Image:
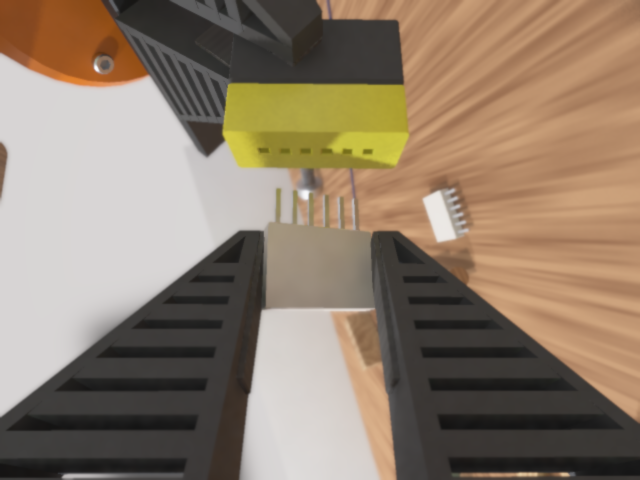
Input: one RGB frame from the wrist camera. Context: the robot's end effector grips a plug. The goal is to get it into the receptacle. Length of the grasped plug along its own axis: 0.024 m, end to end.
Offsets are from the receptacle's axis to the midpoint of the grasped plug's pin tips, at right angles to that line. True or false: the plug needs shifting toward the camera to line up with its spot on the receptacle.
True

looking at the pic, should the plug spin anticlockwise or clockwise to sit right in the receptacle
anticlockwise

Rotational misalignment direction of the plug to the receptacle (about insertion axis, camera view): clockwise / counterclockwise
clockwise

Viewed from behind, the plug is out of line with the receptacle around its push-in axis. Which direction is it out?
Clockwise

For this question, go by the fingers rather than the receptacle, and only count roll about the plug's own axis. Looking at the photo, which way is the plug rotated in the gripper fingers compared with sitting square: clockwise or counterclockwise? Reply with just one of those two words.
clockwise

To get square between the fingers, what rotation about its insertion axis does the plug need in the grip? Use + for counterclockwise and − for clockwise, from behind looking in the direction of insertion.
20.0°
